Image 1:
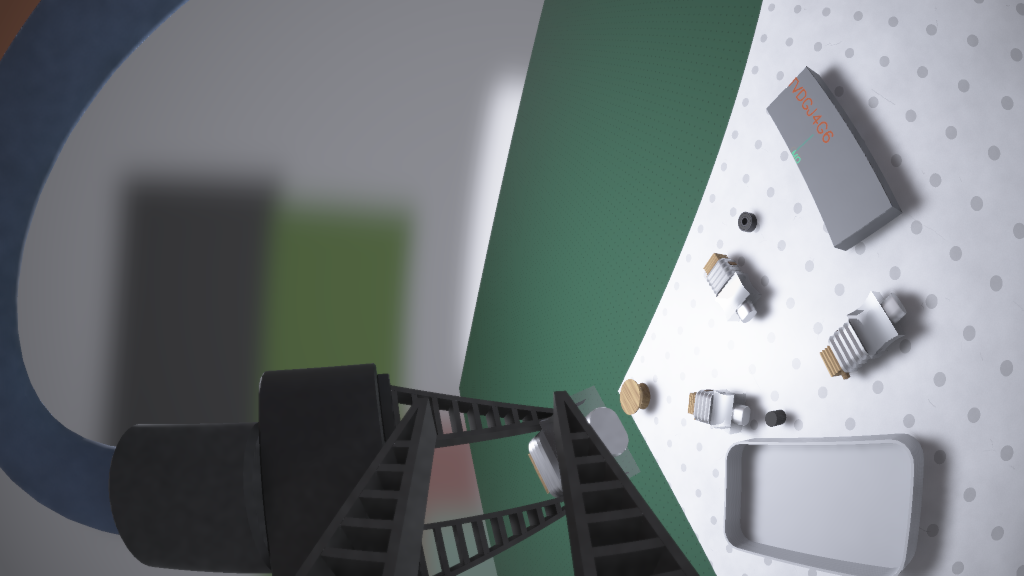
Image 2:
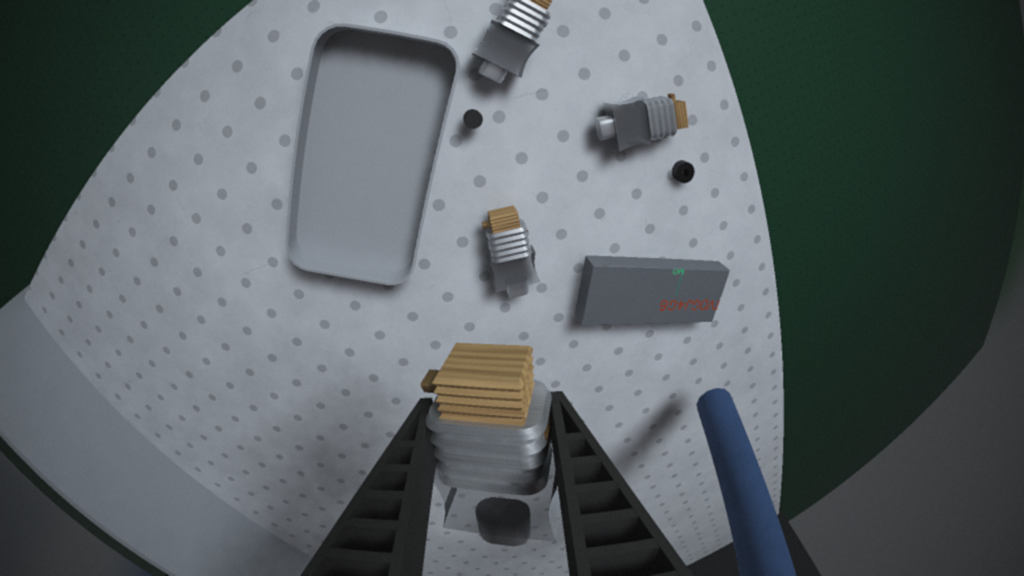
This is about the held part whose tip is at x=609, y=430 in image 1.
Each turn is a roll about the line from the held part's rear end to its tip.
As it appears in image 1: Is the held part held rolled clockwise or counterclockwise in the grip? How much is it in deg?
12° counterclockwise

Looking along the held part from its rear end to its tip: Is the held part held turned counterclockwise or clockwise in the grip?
Clockwise

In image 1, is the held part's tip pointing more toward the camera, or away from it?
Toward

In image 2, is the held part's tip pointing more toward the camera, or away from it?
Away

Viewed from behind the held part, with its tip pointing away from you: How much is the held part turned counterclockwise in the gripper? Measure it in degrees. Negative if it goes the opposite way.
-12
